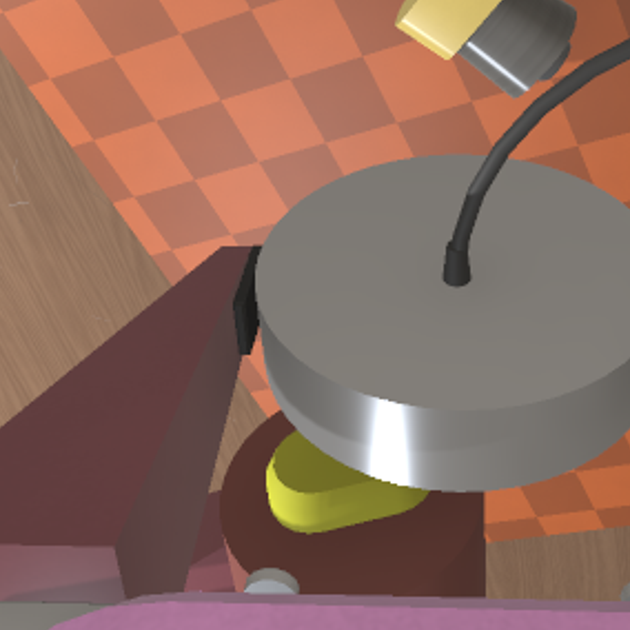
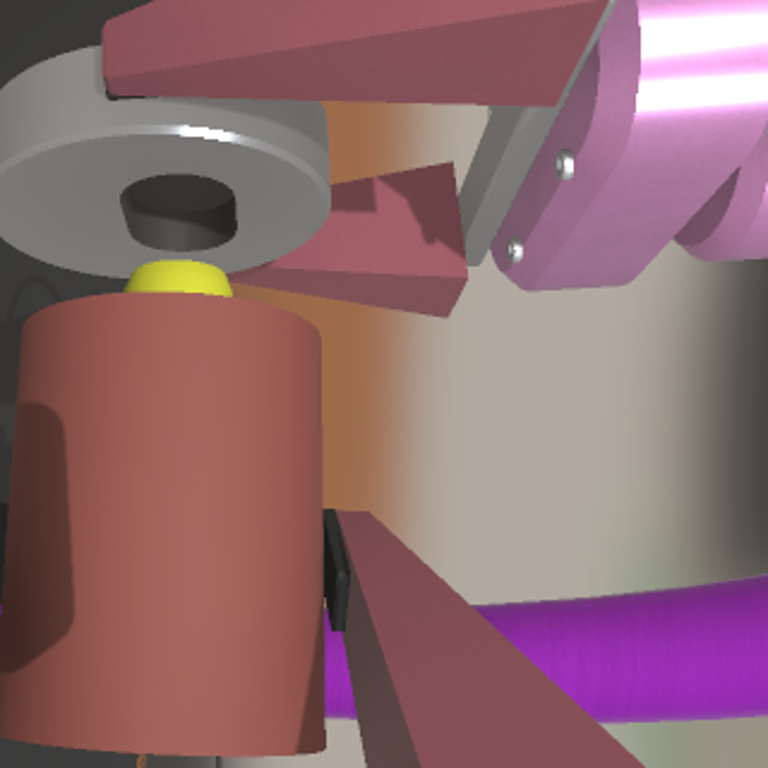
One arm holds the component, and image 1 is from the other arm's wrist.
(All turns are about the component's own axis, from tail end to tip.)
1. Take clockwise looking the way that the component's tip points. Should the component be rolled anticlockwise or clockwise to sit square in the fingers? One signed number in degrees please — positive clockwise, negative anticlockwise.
-11
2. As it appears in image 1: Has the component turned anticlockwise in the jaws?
Yes
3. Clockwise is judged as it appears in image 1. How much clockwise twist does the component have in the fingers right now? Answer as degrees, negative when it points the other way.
-11
